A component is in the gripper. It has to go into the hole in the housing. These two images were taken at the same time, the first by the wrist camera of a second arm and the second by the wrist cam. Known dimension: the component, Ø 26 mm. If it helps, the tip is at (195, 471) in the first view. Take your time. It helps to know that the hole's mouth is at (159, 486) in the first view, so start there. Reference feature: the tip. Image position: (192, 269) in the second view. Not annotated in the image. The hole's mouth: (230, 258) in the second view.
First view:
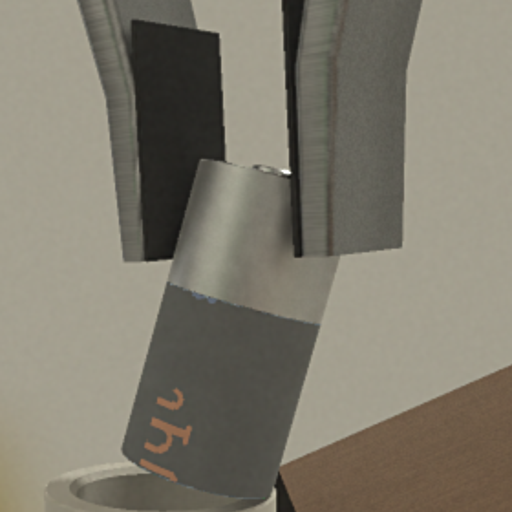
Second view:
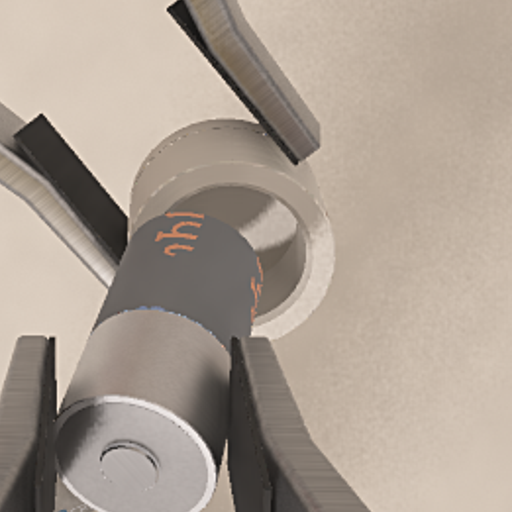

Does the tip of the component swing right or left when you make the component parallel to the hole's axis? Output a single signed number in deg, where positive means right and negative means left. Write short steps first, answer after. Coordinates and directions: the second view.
Tip at (192, 269)
50 mm back along its center line: (130, 463)
If it were straight, that would be at (201, 427)
The difference has a component of 75.0 px left
At about 6.79 px/mm, that's 75.0 / 6.79 = 11.0 mm
Its tail end leans asin(11.0 / 50) = 13° that way, so its tip points right
Answer: -13

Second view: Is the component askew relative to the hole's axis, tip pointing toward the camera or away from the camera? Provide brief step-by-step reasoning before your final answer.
Tip at (192, 269)
50 mm back along its center line: (130, 463)
If it were straight, that would be at (201, 427)
The difference has a component of 39.5 px away from the camera
At about 5.79 px/mm, that's 39.5 / 5.79 = 6.8 mm
Its tail end leans asin(6.8 / 50) = 8° that way, so its tip points toward the camera
Answer: toward

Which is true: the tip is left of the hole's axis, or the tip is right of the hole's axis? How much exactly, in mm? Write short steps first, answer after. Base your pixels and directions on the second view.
Tip at (192, 269), hole at (230, 258)
Gap along the axis ≈ 3.6 mm
Pushed straight in, it lands at (192, 260)
Its miss has a component of 38.1 px left
Scale that way ≈ 5.31 px/mm
Offset = 38.1 / 5.31 = 7.2 mm
Answer: left, 7.2 mm
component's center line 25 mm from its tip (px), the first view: (236, 327)
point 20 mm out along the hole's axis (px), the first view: (160, 370)
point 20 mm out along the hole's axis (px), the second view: (236, 310)
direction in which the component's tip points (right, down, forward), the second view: [0.28, -0.46, 0.84]
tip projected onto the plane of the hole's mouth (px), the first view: (195, 492)
